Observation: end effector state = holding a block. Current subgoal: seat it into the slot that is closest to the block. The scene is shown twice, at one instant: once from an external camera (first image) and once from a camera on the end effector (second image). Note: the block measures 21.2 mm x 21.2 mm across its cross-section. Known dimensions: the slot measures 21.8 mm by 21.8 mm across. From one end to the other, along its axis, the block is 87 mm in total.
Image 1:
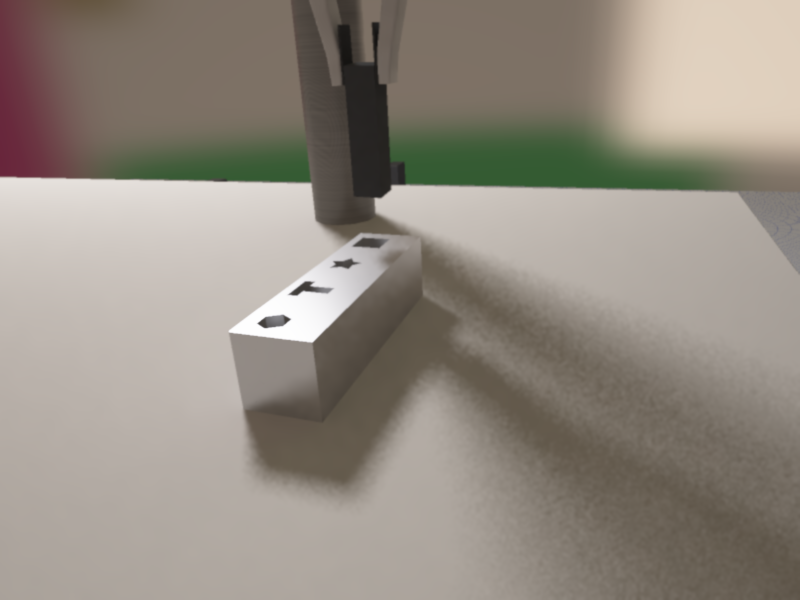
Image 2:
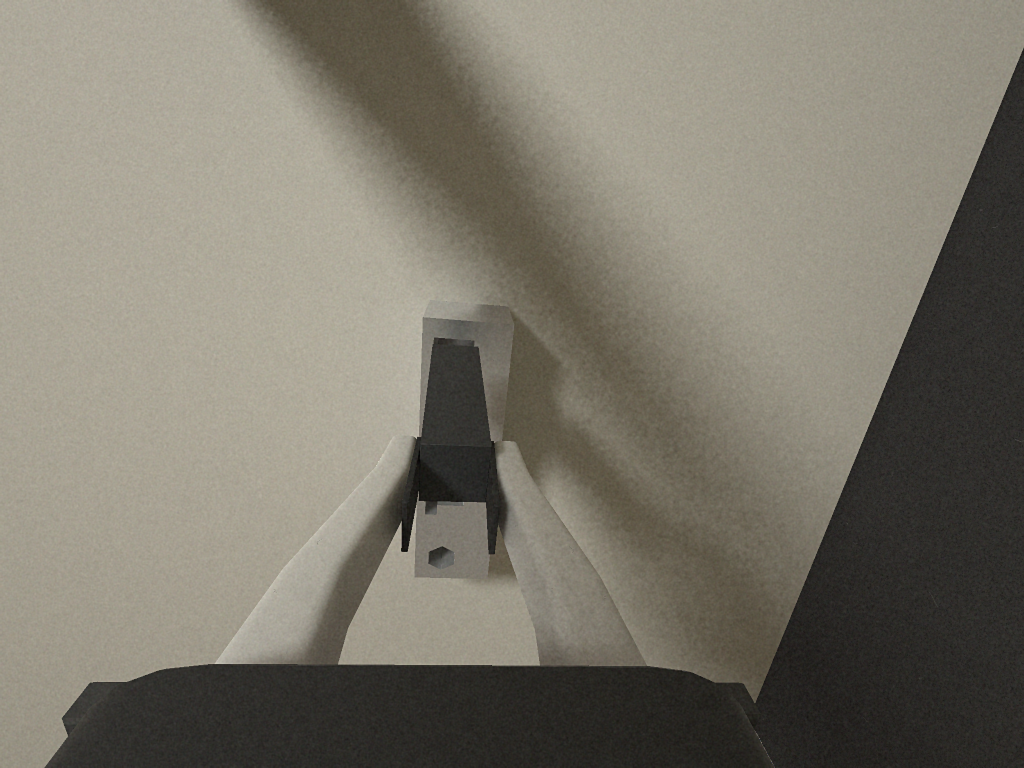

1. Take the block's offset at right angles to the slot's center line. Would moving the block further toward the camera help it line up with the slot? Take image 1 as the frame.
Yes
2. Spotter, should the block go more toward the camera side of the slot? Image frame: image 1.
Yes
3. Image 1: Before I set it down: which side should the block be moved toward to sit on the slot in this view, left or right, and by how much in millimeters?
Left, 4 millimeters
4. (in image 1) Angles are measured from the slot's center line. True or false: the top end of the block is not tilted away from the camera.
True
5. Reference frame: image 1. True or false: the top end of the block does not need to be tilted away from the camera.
False
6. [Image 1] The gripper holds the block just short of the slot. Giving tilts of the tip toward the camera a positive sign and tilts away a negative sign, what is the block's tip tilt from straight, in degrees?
-4°
